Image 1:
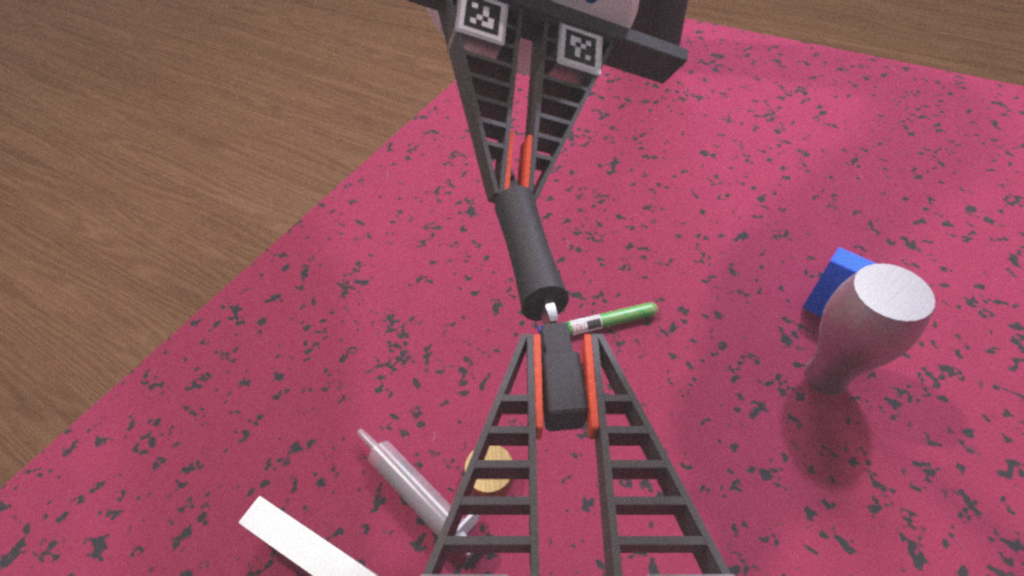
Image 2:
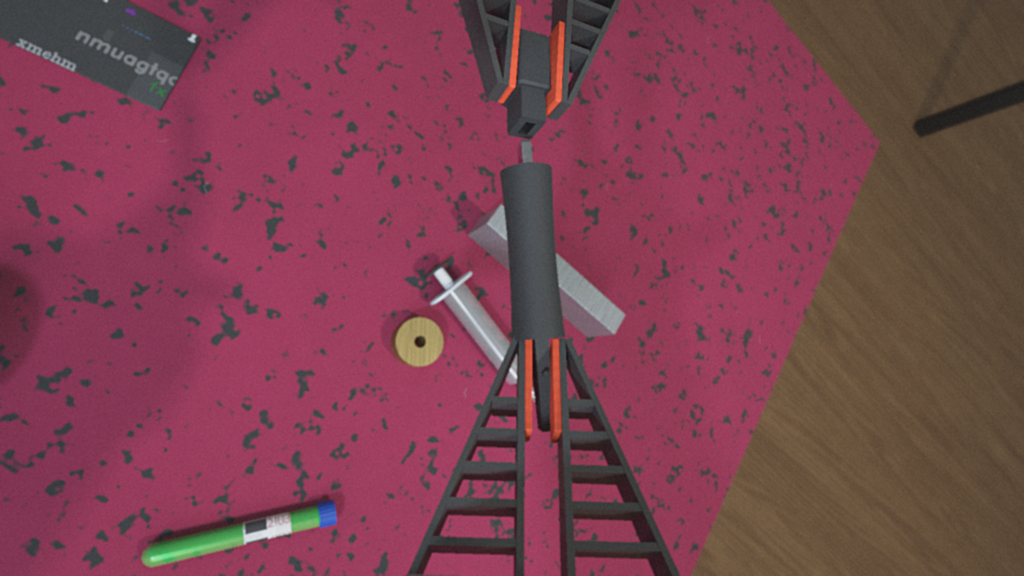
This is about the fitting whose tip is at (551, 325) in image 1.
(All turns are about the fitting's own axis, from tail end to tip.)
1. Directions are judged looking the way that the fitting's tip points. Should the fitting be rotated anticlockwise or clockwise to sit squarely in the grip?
Anticlockwise
